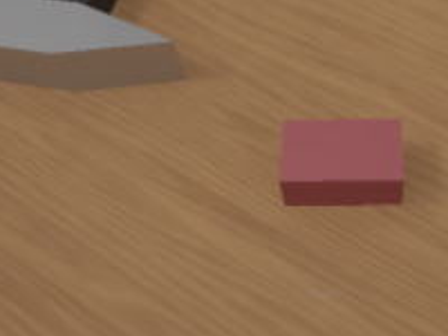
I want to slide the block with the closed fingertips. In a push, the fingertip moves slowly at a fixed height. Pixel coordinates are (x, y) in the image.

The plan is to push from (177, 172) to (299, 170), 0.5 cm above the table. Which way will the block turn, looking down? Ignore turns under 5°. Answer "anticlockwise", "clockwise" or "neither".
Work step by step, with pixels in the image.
In the image, it goes mostly right.
The center of mass is at (343, 162). Projected to the push's height, it's at (343, 170).
The push's line passes through the center of mass.
Pushing right, through the center of mass, slides it with almost no turn.
Answer: neither
